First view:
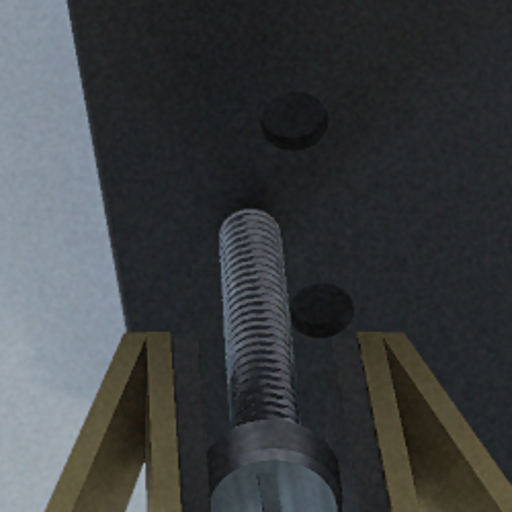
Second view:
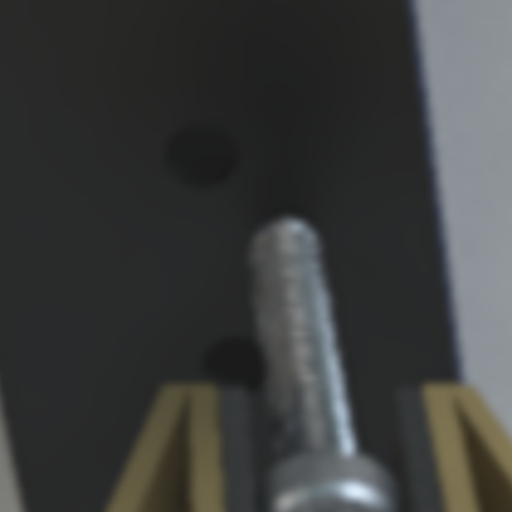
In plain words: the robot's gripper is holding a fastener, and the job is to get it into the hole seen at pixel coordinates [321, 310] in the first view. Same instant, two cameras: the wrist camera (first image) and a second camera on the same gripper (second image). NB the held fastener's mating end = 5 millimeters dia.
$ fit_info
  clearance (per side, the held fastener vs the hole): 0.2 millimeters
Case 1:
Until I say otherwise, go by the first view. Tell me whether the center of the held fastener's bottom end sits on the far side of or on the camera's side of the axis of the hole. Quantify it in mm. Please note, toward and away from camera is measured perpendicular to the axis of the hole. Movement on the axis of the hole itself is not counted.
camera's side, 8.4 mm
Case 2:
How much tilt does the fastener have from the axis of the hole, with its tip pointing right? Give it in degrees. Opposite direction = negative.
1.3
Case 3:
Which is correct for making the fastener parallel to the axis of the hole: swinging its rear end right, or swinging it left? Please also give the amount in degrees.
right, 1.3 degrees
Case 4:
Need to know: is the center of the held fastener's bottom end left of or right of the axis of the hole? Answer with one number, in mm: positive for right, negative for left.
-4.8
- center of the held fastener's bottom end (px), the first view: (249, 233)
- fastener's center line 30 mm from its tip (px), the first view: (270, 482)
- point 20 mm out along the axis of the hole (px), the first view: (348, 473)
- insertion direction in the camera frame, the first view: [0.00, -0.37, 0.93]
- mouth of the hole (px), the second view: (201, 156)
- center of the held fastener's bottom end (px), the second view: (284, 249)
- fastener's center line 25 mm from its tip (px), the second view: (318, 469)
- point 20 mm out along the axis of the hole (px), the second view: (211, 319)
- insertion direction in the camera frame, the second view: [0.00, -0.37, 0.93]
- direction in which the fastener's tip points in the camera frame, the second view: [-0.02, -0.37, 0.93]
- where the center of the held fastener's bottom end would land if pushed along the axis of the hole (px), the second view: (284, 247)
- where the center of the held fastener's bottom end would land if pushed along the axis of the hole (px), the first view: (249, 231)
